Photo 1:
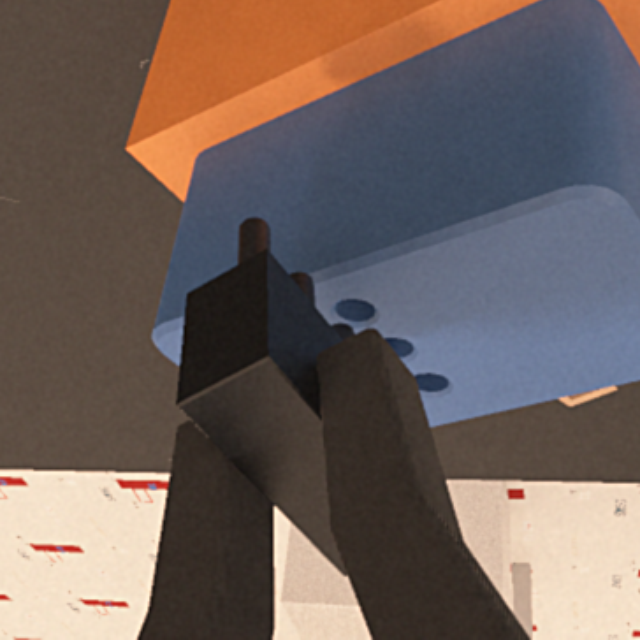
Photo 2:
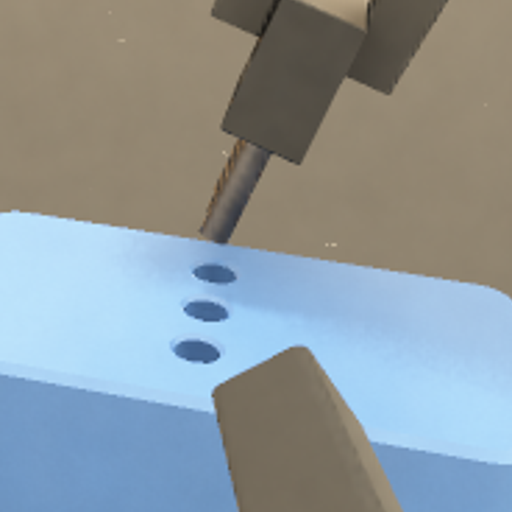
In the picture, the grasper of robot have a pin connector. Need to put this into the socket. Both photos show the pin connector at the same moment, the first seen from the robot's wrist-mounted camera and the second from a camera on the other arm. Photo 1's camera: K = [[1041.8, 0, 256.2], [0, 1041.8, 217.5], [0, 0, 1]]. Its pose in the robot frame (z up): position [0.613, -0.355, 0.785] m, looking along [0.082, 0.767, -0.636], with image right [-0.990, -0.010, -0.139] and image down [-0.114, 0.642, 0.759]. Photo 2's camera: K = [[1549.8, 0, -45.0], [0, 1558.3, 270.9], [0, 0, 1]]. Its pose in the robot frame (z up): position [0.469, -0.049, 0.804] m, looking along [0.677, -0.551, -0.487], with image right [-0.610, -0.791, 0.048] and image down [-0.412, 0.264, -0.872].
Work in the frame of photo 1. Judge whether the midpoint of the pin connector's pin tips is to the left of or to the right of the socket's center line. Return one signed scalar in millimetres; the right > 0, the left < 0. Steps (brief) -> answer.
Leading end at (298, 284), socket at (393, 351)
Gap along the axis ≈ 2.9 mm
Pushed straight in, it lands at (300, 269)
Its miss has a component of 100.7 px to the left
Scale that way ≈ 6.2 px/mm
Offset = 100.7 / 6.2 = 16.2 mm
So: -16.2

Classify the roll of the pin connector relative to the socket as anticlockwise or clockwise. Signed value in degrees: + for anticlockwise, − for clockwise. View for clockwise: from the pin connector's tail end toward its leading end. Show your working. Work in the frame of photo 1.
Across its leading end, its midline runs from (286, 290) to (310, 277)
Matched to the socket, that would run from (287, 290) to (310, 277)
So it's rolled about 2° clockwise
So: -2

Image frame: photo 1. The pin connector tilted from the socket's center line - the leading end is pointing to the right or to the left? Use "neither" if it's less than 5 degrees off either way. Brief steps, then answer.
Leading end at (298, 284)
30 mm back along its center line: (306, 421)
If it were straight, that would be at (273, 461)
The difference has a component of 30.8 px to the right
At about 7.56 px/mm, that's 30.8 / 7.56 = 4.1 mm
Its tail end leans asin(4.1 / 30) = 8° that way, so its leading end points to the left
So: Left

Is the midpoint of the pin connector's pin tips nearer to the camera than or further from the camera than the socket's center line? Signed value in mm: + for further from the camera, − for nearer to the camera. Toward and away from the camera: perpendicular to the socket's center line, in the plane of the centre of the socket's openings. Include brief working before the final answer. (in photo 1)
Photo 1: leading end at (298, 284), socket at (393, 351)
Photo 2: leading end at (219, 215), socket at (206, 307)
Let g be the gap along the axis, d the offset away from photo 1's camera, and s the offset to the right in photo 1
s ≈ -16.2 mm
In photo 1 it looks -9.0 mm out along the axis: 0.84 g + 0.55 d + 0.03 s = -9.0
In photo 2 it looks 15.2 mm out along the axis: 0.87 g - 0.38 d - 0.31 s = 15.2
Solving: g = 3.0 mm, d = -20.0 mm
So: -20.0

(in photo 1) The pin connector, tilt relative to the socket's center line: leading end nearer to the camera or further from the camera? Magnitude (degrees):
17 degrees further

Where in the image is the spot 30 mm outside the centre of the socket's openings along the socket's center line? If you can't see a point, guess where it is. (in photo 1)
(382, 518)

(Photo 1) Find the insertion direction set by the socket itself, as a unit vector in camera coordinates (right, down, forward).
[0.14, -0.76, 0.64]

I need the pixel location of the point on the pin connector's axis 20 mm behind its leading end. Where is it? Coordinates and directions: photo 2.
(273, 106)

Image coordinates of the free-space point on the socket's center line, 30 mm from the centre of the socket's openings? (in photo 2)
(233, 123)

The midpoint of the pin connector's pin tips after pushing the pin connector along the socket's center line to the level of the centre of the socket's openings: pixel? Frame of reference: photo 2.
(217, 231)
